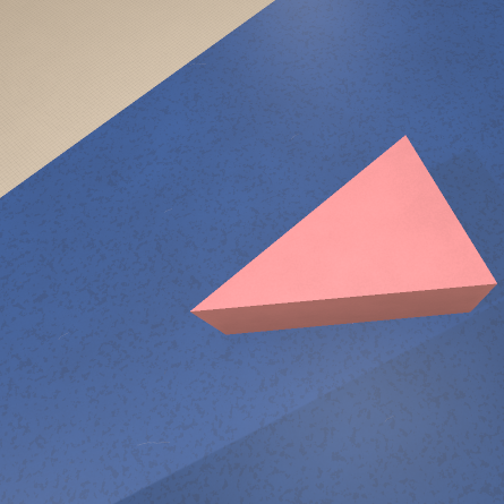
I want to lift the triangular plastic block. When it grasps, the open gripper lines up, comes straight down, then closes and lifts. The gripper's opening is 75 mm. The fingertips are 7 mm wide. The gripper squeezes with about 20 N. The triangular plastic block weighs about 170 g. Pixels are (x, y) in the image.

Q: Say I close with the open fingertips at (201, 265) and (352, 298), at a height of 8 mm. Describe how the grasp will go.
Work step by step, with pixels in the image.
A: Way in: a finger hits the triangular plastic block at (352, 266).
Answer: A finger hits the triangular plastic block on the way in.
